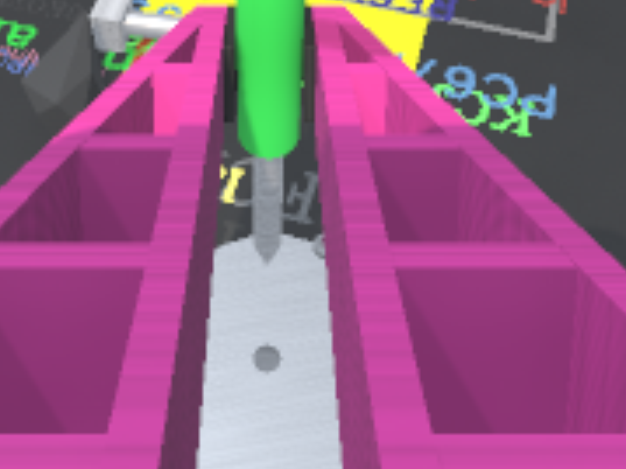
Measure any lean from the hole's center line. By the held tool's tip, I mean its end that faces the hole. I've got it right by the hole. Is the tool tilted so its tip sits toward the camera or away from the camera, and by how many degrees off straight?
Tip away from the camera, 6°

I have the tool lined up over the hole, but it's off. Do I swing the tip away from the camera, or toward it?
Toward the camera.

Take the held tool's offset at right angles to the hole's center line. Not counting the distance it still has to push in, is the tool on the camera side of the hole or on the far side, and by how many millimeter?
On the far side, 2.6 mm.

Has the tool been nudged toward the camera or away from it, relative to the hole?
Away from it
